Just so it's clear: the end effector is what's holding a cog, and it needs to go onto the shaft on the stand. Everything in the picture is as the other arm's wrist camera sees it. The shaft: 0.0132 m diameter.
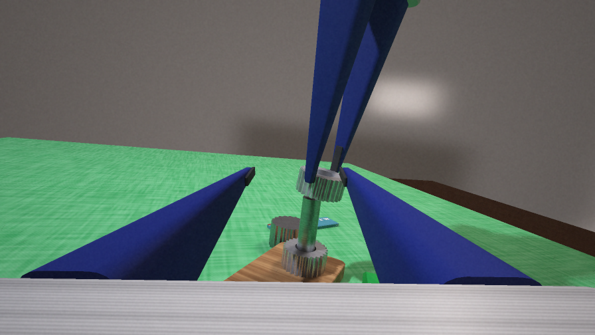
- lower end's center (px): (318, 192)
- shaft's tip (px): (312, 196)
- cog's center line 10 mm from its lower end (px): (321, 179)
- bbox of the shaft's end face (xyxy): [304, 194, 320, 198]
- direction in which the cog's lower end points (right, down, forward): [-0.23, 0.95, 0.22]
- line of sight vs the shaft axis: 75.3°
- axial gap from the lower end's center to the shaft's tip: 4 mm
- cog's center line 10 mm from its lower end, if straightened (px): (320, 178)
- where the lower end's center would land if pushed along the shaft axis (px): (317, 198)

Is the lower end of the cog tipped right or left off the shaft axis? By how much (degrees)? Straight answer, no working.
left, 7.0°

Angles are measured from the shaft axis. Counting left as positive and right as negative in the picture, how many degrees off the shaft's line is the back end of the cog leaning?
-7.0°

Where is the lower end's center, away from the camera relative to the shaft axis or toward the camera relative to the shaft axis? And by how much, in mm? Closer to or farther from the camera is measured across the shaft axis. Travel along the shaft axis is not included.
Hard to tell from this view: probably between 12 mm toward and 0 mm. I'd look again from closer, or from another side.

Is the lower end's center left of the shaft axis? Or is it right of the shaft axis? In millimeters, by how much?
right, 4 mm

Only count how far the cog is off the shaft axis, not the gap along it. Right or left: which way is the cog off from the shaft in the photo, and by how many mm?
Right, 4 mm

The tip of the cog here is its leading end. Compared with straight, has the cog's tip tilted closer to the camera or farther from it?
Farther from the camera.

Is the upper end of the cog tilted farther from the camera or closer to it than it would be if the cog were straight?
closer
